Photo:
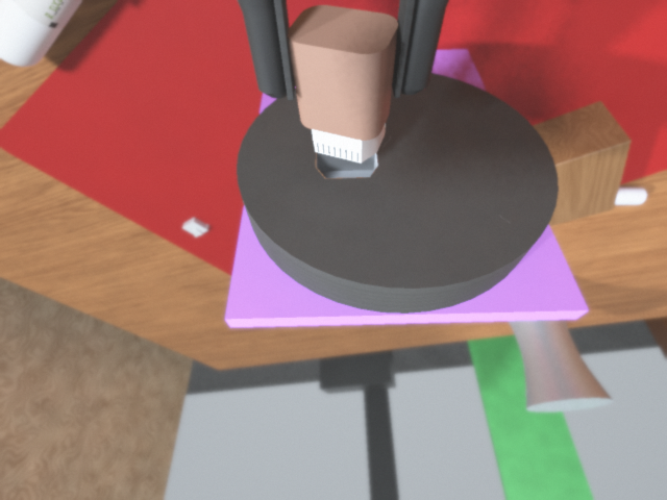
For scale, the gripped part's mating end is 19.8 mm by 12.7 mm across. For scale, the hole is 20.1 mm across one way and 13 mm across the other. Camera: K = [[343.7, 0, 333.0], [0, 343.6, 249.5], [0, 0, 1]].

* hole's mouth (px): (346, 163)
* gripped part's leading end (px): (345, 142)
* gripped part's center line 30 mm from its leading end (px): (342, 37)
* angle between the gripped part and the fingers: 4.9°
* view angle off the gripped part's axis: 46.8°
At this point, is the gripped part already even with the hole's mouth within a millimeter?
no
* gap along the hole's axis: 12 mm
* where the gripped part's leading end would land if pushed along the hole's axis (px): (345, 173)
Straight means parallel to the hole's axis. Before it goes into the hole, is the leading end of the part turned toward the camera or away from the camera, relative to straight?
away
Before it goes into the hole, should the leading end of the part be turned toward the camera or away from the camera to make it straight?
toward
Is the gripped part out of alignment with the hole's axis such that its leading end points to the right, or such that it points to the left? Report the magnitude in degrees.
right, 1.8°
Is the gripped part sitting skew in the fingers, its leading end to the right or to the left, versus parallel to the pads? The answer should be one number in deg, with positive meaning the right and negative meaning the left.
2.1
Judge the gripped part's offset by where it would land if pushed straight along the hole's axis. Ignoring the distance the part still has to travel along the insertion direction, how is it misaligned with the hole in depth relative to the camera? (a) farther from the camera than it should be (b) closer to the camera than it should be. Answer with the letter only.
b
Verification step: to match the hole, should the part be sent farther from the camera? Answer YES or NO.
YES
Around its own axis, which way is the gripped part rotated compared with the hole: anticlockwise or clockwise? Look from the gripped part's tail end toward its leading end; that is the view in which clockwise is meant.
clockwise
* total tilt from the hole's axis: 4.9°
